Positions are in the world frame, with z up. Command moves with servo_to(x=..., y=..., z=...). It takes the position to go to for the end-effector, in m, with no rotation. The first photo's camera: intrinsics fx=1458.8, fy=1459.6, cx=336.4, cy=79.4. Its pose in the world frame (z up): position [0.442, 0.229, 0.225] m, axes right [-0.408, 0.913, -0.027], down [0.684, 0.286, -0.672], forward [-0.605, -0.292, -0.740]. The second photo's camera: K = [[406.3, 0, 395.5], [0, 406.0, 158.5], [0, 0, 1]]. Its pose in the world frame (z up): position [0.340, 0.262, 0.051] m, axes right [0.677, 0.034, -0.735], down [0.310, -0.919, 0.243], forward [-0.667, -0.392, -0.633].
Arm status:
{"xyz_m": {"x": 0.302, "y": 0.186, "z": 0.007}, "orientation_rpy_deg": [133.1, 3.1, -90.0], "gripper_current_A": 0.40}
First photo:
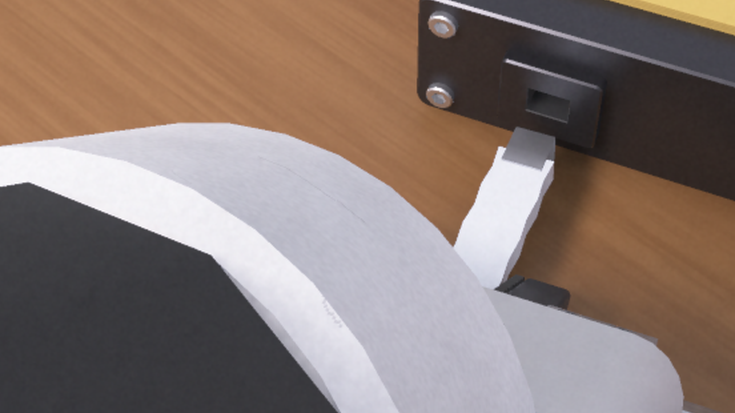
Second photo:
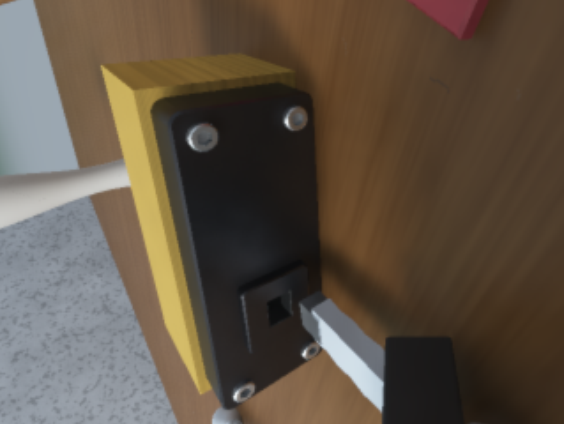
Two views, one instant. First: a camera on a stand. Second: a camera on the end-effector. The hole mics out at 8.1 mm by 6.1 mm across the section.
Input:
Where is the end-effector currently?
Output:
{"x": 0.302, "y": 0.186, "z": 0.007}

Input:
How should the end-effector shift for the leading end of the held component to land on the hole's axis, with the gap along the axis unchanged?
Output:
servo_to(x=0.302, y=0.186, z=0.013)
